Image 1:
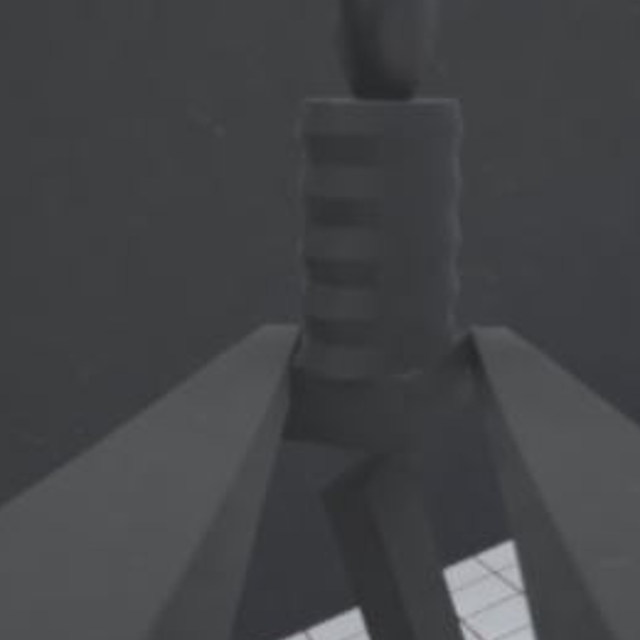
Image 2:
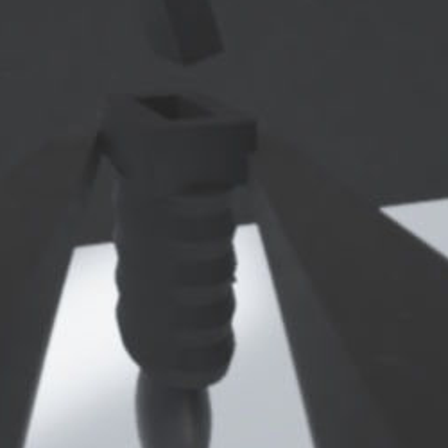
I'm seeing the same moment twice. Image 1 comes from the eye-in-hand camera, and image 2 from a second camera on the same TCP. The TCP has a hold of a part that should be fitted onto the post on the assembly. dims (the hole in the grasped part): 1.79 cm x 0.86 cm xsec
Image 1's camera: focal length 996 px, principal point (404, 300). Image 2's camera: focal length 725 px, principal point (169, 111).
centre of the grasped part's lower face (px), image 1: (380, 416)
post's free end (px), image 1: (363, 466)
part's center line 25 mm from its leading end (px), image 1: (382, 247)
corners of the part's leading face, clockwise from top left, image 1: (276, 439), (357, 382), (471, 396), (408, 459)
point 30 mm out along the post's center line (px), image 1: (301, 276)
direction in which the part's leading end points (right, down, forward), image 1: [-0.02, 0.98, 0.22]
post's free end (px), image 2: (187, 52)
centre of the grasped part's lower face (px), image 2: (173, 106)
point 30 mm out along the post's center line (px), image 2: (235, 201)
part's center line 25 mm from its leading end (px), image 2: (172, 241)
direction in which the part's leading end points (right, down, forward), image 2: [0.00, -0.97, -0.23]
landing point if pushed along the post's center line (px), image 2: (159, 67)
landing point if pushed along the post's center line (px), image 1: (395, 464)

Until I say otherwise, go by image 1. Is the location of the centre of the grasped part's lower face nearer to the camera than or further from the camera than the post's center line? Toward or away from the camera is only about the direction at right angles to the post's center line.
nearer

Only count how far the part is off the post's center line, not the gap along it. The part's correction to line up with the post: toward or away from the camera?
Away

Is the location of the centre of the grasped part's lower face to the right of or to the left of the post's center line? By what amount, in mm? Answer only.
4.6 mm right

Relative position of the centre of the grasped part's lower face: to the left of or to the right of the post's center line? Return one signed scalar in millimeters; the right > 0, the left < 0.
+4.6

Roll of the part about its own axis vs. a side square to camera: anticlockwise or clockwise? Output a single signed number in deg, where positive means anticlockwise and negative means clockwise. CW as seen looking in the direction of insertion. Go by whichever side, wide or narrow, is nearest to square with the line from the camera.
-21

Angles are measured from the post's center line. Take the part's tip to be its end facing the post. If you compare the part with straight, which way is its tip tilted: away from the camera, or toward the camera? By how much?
Away from the camera, 7 degrees

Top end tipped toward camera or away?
toward

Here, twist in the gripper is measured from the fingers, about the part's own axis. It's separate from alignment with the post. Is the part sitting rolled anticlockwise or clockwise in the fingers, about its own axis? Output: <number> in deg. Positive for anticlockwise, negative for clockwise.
-21

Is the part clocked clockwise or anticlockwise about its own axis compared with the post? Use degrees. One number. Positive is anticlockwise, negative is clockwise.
-2

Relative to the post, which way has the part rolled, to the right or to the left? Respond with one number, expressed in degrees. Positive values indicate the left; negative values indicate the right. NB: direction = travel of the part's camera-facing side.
+2

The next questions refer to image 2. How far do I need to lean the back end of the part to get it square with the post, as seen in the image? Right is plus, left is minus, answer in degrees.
18°

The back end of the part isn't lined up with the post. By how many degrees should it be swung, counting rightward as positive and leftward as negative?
+18°

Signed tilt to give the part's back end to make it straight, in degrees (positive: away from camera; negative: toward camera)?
+4°

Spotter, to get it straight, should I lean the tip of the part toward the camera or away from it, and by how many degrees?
Toward the camera, 4°
